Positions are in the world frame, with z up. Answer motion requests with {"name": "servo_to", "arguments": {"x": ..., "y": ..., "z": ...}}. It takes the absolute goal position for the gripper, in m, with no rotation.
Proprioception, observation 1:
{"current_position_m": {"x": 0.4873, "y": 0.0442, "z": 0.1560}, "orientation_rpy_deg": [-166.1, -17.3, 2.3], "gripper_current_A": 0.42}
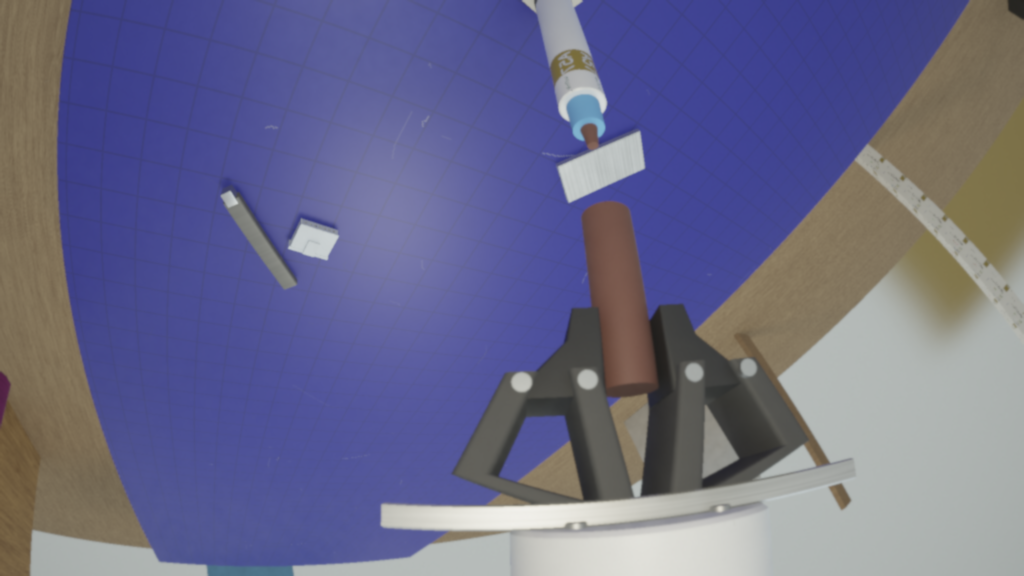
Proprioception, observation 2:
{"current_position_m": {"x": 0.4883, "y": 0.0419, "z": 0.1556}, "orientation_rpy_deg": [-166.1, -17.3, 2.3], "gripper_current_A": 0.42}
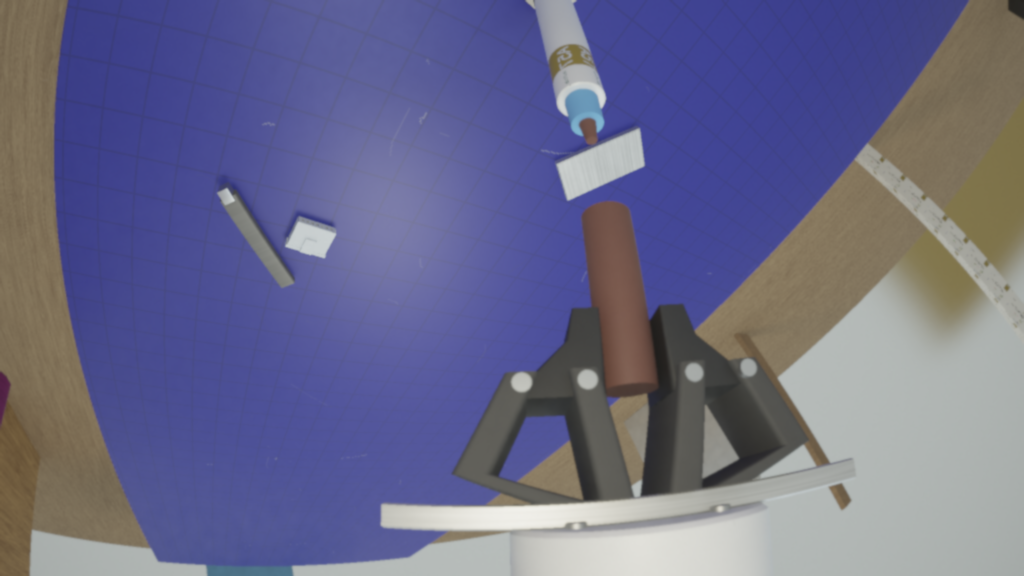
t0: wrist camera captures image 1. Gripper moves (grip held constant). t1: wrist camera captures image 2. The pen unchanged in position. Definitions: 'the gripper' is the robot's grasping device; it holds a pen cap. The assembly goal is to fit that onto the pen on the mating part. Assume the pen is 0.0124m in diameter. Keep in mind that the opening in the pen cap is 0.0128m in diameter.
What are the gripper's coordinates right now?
{"x": 0.4883, "y": 0.0419, "z": 0.1556}
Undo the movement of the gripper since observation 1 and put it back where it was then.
{"name": "servo_to", "arguments": {"x": 0.4873, "y": 0.0442, "z": 0.1560}}
